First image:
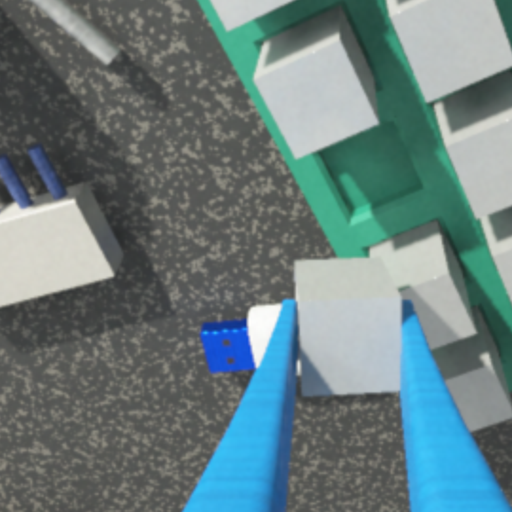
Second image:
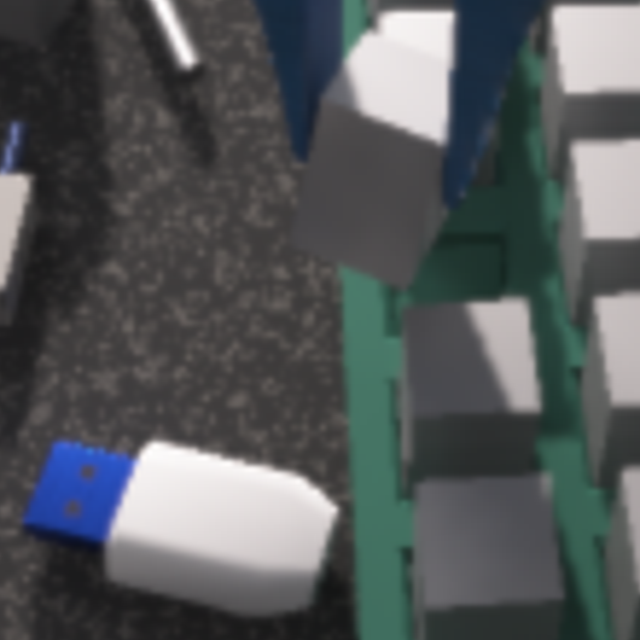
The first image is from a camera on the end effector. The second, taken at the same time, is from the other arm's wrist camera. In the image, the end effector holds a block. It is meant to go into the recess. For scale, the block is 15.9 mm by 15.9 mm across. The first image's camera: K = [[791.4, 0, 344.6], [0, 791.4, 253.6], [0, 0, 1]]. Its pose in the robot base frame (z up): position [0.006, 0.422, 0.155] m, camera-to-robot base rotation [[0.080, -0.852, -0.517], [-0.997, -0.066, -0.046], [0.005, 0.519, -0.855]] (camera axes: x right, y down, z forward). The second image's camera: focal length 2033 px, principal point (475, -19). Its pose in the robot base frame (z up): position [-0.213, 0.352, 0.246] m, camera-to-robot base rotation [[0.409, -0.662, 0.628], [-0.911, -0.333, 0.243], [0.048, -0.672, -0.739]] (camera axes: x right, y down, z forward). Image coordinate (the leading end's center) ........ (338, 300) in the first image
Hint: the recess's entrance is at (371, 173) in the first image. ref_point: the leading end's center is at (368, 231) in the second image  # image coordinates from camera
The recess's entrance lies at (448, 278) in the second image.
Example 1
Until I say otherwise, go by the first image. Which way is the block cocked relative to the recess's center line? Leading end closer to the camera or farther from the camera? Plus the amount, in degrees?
farther, 16.0 degrees
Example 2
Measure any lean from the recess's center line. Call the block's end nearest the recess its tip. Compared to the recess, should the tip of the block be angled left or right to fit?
Right.
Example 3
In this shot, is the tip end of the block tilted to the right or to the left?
It's tilted to the left.
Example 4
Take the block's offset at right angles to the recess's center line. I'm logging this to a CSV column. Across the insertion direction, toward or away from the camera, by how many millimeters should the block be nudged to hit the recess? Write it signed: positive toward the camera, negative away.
13
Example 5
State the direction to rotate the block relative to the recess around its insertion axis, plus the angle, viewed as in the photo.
counterclockwise, 24.5°
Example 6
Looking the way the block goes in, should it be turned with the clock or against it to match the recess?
Against it
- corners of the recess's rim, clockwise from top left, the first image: (317, 154), (393, 122), (424, 190), (351, 220)
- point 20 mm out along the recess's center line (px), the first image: (375, 220)
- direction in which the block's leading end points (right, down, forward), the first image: [-0.09, -0.26, 0.96]
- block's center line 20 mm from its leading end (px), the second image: (400, 108)
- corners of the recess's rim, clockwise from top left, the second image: (385, 232), (501, 226), (513, 326), (392, 332)
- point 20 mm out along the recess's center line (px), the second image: (454, 193)
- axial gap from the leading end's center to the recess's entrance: 26 mm
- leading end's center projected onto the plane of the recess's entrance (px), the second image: (367, 341)
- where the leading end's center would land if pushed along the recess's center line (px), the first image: (339, 231)
